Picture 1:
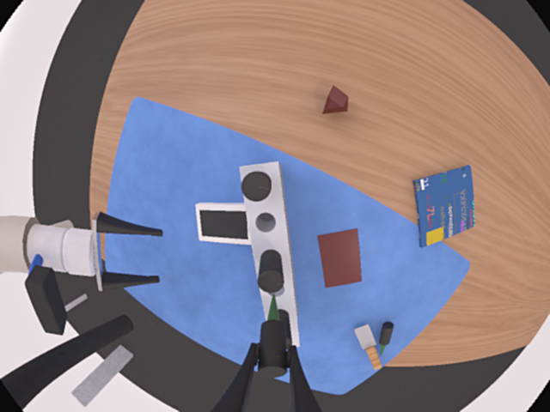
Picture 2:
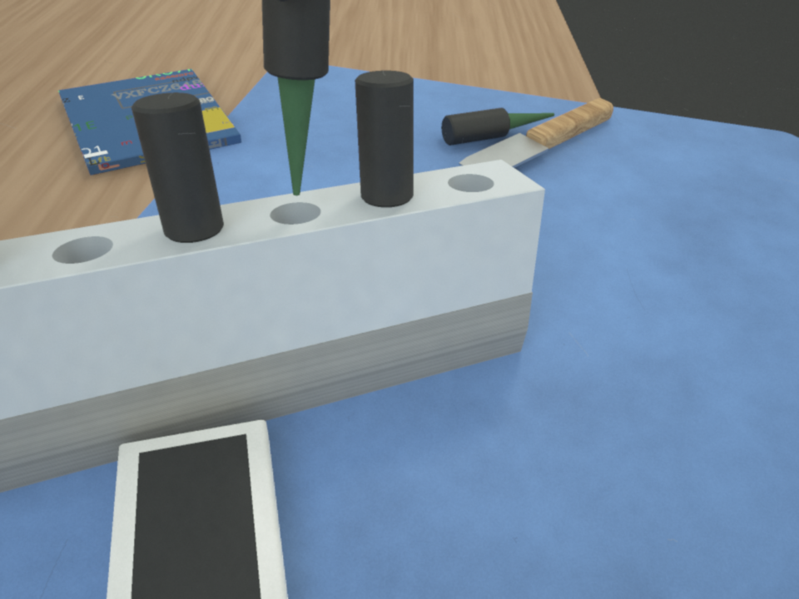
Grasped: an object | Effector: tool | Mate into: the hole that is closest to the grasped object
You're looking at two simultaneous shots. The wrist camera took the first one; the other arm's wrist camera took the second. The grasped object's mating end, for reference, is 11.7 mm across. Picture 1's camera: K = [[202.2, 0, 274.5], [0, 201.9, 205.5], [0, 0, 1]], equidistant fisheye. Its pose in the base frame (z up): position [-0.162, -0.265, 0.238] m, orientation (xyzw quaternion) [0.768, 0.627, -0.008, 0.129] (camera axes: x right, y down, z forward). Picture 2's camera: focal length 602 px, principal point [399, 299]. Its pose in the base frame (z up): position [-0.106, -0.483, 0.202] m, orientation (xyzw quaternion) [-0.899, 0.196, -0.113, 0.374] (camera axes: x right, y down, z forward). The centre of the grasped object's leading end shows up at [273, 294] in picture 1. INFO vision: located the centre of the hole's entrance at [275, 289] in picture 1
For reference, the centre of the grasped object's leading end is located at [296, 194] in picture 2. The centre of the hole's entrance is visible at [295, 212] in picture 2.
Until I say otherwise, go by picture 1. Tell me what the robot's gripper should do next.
Tilt the object's back end 6 degrees toward the camera, pivoting on its tip. Then push it straight in.
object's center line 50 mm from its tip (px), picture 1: [273, 336]
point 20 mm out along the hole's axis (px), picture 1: [276, 301]
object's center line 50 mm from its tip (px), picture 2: [296, 36]
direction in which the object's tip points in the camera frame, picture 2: [-0.09, 0.83, 0.55]
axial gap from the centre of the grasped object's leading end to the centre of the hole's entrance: 7.7 mm
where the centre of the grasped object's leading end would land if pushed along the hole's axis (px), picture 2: [298, 215]
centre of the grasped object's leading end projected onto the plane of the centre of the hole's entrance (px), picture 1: [273, 290]

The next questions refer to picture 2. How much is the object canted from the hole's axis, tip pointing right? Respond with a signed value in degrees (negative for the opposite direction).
-6
